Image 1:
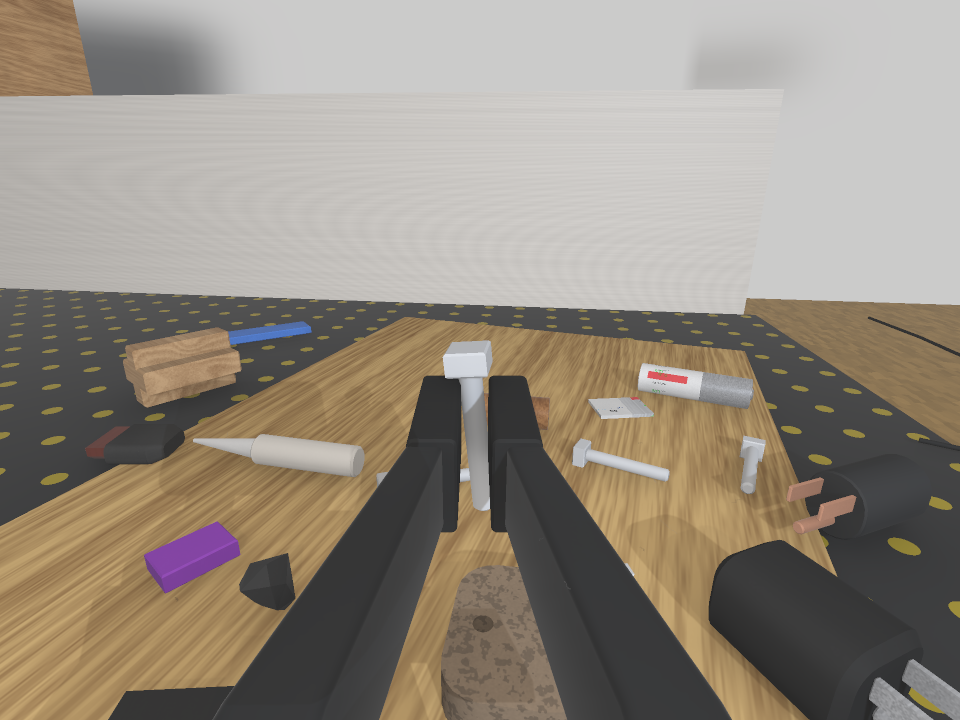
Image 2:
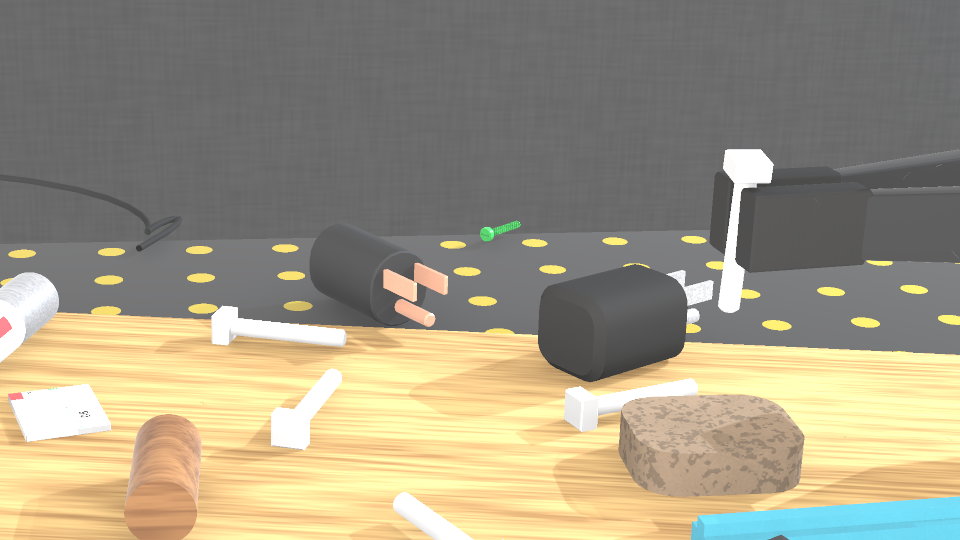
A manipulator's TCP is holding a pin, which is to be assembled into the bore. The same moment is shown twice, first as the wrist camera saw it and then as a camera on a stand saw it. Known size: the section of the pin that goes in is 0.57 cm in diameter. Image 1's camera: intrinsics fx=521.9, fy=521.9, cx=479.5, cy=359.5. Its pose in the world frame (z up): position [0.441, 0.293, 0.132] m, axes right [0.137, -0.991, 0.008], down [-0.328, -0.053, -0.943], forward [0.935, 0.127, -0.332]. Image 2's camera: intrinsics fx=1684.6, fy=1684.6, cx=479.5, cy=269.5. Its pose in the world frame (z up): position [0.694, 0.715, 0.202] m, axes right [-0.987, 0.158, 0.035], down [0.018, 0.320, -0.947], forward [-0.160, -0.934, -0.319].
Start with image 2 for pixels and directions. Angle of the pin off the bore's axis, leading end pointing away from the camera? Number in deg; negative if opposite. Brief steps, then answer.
If it were straight, the pin would be seen about 71° from end-on
It's seen about 65° from end-on
Its tail end leans 71 - 65 = 6° closer to the camera, so its leading end points farther from the camera
So: +6

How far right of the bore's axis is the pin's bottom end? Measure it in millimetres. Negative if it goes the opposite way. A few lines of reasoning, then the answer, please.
Leading end at (728, 309), bore at (723, 437)
Gap along the axis ≈ 37.7 mm
Pushed straight in, it lands at (717, 438)
Its miss has a component of 5.9 px left
Scale that way ≈ 3.67 px/mm
Offset = 5.9 / 3.67 = 1.6 mm
So: -1.6

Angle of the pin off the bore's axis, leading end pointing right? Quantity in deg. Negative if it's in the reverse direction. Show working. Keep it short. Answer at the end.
Leading end at (728, 309)
30 mm back along its center line: (742, 206)
If it were straight, that would be at (737, 202)
The difference has a component of 5.1 px right
At about 3.87 px/mm, that's 5.1 / 3.87 = 1.3 mm
Its tail end leans asin(1.3 / 30) = 2° that way, so its leading end points left
So: -2

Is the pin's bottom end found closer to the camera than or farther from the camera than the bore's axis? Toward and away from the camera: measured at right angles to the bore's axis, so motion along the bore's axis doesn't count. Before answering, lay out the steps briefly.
Image 2: leading end at (728, 309), bore at (723, 437)
Image 1: leading end at (484, 506), bore at (483, 623)
Let g be the gap along the axis, d the offset away from image 2's camera, and s the offset to the right in image 2
s ≈ -1.6 mm
In image 2 it looks 34.2 mm out along the axis: 0.92 g + 0.4 d = 34.2
In image 1 it looks -0.1 mm across the axis (right is positive): 0.9 d - 0.43 s = -0.1
Solving: g = 37.6 mm, d = -0.9 mm
So: Closer
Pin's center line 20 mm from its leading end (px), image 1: (476, 438)
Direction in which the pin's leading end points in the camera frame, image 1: [0.09, 0.94, 0.33]
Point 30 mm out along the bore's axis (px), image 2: (732, 335)
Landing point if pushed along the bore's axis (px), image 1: (482, 618)

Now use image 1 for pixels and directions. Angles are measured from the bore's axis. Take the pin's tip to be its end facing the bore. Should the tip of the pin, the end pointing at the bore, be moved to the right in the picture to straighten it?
No
